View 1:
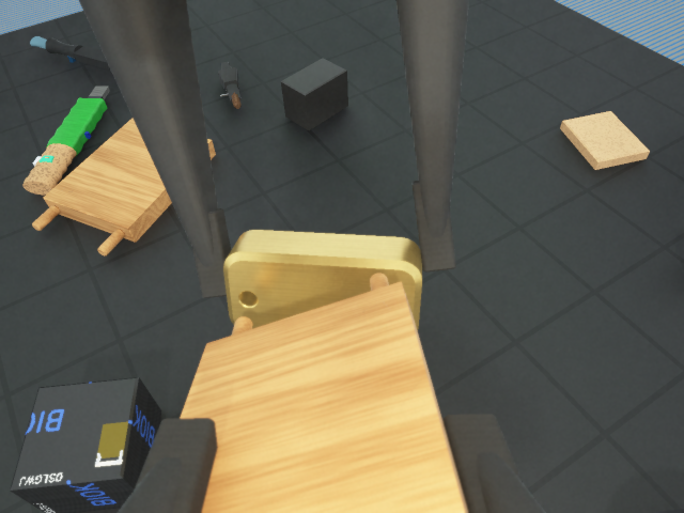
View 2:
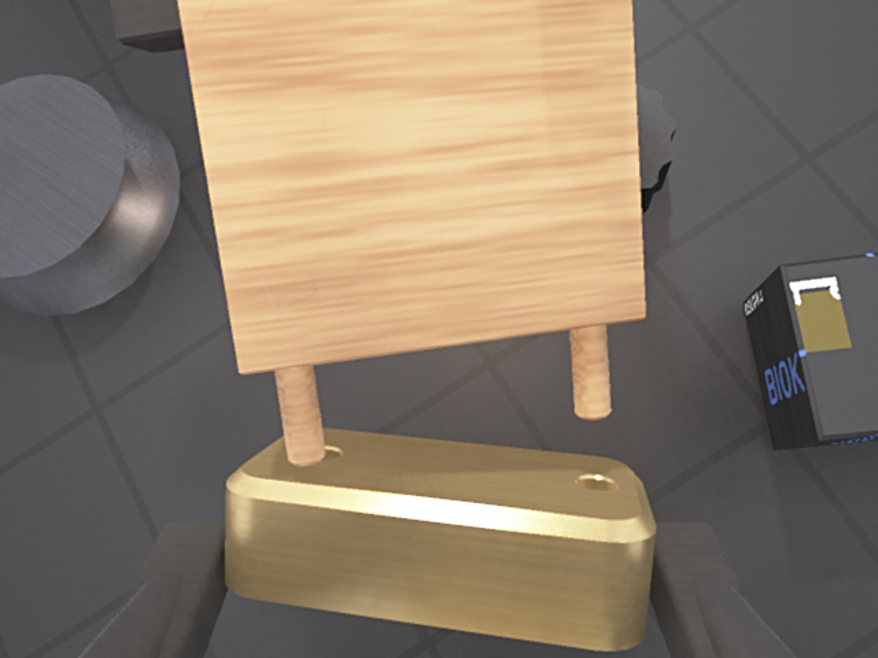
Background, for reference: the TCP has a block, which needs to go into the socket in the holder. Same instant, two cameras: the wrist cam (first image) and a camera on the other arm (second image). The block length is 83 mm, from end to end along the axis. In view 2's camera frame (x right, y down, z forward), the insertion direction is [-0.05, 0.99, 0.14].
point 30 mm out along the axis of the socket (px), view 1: (295, 372)
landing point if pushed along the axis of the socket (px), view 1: (313, 290)
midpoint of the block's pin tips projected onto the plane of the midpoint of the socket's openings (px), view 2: (452, 477)
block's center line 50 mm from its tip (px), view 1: (303, 424)
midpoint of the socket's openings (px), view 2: (455, 467)
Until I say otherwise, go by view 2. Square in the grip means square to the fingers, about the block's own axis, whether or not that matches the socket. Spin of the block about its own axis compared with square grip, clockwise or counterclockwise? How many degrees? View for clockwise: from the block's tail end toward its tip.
counterclockwise, 19 degrees
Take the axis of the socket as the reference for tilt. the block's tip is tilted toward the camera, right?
no
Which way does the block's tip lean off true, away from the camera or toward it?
Away
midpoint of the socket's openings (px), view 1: (314, 303)
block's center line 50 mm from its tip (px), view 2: (415, 56)
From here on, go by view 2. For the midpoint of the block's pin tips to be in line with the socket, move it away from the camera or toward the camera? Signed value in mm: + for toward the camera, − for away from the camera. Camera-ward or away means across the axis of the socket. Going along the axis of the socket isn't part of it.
-4.5
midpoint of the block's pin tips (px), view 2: (454, 437)
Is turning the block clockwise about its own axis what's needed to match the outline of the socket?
yes
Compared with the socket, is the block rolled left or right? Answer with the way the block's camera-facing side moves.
right
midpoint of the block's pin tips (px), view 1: (310, 301)
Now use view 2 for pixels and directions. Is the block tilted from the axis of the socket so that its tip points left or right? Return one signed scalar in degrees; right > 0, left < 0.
9
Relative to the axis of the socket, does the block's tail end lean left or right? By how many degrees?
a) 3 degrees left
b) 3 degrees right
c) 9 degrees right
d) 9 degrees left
d
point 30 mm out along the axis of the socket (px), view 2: (467, 260)
